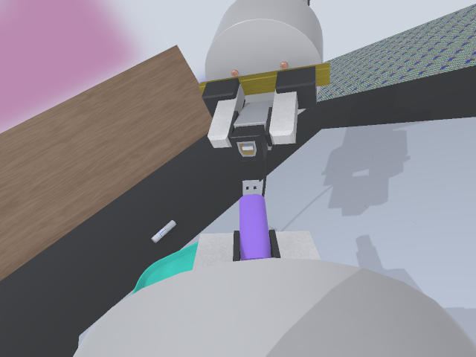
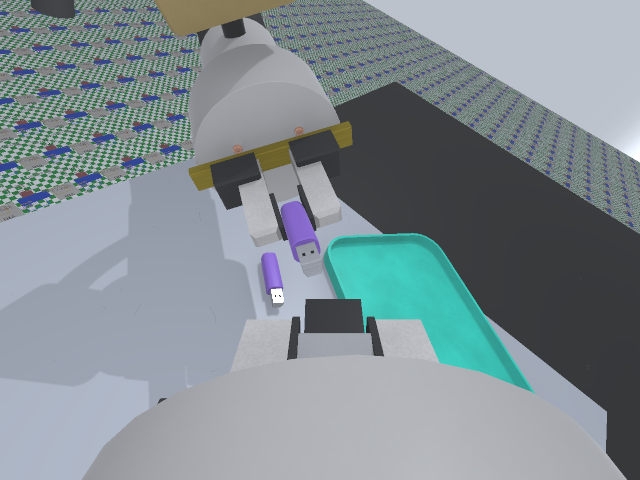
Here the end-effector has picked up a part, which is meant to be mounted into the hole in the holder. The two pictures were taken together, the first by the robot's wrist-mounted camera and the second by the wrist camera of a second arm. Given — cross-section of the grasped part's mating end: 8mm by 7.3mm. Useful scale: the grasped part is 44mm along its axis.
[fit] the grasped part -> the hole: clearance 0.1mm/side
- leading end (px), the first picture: (250, 185)
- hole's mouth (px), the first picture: (247, 149)
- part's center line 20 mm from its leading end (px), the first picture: (253, 216)
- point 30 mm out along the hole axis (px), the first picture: (233, 181)
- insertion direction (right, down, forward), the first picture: [0.25, -0.61, 0.75]
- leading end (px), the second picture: (313, 269)
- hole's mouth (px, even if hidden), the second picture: (332, 313)
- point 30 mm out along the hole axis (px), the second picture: (330, 249)
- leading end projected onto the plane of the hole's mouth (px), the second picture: (311, 324)
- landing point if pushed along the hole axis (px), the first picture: (260, 157)
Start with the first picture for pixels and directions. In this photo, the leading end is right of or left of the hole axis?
right
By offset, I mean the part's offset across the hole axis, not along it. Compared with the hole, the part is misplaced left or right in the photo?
Right
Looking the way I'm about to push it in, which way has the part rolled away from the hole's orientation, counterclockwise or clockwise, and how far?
Clockwise, 9°.
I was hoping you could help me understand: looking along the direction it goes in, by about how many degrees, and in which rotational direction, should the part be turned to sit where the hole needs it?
9° counterclockwise
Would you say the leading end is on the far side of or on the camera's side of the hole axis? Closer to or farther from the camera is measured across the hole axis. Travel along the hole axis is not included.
far side
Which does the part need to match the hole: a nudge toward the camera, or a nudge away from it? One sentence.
It needs a nudge toward the camera.
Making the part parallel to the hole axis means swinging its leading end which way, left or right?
right
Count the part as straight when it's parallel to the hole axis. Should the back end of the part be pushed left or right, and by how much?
Left, 15°
